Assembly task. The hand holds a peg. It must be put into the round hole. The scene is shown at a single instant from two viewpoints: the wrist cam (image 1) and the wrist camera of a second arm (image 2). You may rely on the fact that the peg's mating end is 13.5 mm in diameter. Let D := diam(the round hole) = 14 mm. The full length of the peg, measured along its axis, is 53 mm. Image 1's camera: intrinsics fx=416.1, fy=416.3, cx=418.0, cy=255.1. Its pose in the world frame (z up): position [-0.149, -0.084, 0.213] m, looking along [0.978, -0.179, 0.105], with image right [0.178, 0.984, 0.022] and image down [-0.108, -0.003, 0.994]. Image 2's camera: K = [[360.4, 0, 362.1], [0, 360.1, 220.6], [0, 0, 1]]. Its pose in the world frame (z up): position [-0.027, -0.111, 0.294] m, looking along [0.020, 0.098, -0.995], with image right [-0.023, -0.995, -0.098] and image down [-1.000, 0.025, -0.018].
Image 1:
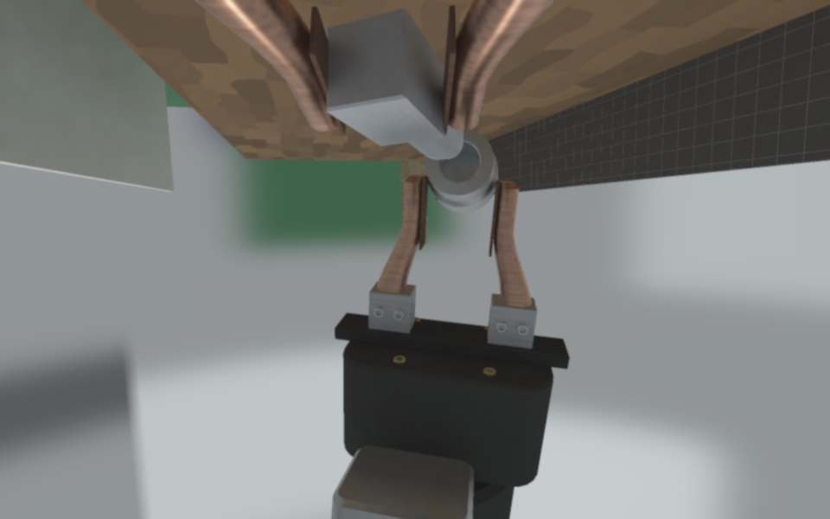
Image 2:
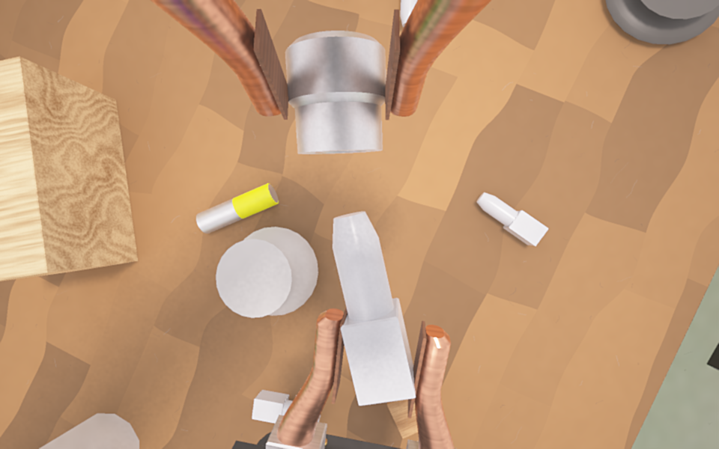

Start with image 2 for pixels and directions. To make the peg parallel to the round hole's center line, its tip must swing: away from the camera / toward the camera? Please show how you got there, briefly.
If it were straight, the peg would be seen about 98° from end-on
It's seen about 94° from end-on
Its back end leans 98 - 94 = 4° toward the camera, so its tip points away from the camera
Answer: Toward
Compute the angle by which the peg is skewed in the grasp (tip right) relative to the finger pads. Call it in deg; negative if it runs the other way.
-20
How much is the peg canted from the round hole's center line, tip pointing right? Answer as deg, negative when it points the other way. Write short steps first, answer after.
Tip at (349, 215)
50 mm back along its center line: (386, 378)
If it were straight, that would be at (356, 377)
The difference has a component of 29.1 px right
At about 3.32 px/mm, that's 29.1 / 3.32 = 8.8 mm
Its back end leans asin(8.8 / 50) = 10° that way, so its tip points left
Answer: -10
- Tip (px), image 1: (448, 143)
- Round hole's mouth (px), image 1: (458, 161)
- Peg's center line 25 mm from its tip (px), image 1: (418, 114)
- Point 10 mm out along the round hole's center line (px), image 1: (456, 152)
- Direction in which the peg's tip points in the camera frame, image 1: [0.36, 0.03, 0.93]
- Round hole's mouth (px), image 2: (340, 151)
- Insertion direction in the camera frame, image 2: [-0.04, -0.99, -0.15]
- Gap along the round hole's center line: 17.7 mm
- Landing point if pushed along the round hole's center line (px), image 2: (346, 151)
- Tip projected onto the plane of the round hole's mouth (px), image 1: (454, 161)
